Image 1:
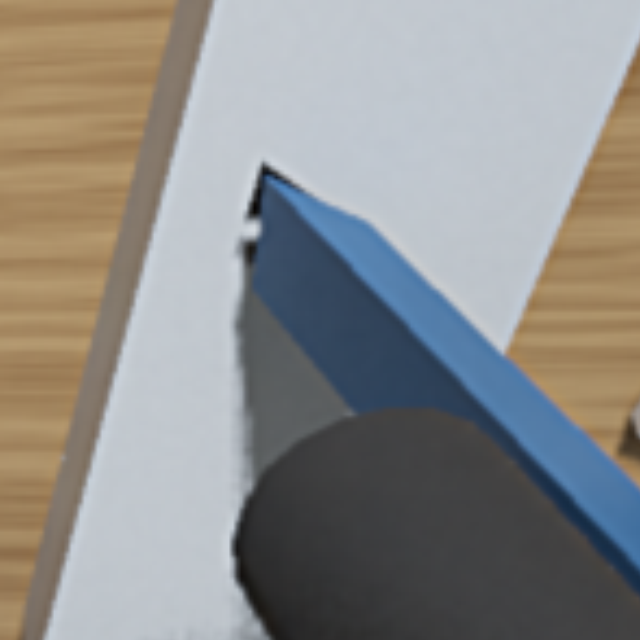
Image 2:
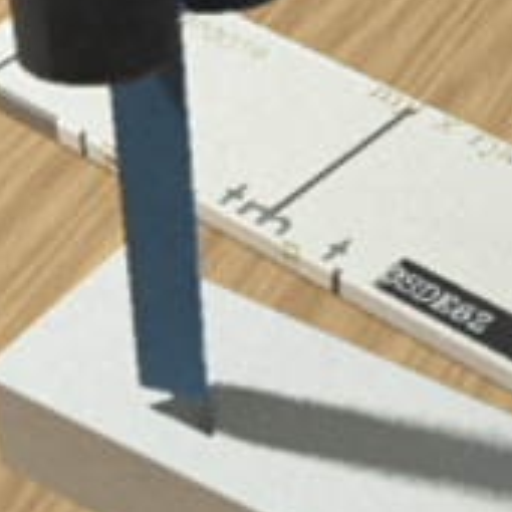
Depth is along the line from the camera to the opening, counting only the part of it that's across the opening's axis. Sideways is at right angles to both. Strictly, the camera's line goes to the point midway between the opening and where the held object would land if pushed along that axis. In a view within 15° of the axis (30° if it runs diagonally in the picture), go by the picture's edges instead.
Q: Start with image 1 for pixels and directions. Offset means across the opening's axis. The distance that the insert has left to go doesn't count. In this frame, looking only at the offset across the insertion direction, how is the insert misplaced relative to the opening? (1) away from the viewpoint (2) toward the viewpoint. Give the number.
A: 2
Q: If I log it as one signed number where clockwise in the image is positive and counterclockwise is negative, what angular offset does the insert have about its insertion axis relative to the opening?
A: -7°
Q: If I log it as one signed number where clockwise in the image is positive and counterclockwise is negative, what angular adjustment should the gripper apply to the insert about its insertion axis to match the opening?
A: 7°
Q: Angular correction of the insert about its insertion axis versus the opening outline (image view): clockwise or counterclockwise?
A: clockwise
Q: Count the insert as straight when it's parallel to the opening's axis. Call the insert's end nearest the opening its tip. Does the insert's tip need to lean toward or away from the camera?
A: It needs to lean toward the camera.
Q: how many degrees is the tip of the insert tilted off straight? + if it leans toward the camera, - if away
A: -3°
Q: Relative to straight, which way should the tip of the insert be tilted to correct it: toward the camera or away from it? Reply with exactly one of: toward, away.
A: toward
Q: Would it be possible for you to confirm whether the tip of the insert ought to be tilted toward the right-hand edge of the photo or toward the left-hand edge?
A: It ought to be tilted toward the right-hand edge.
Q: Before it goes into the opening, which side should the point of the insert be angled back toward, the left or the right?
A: It should be angled back toward the right.
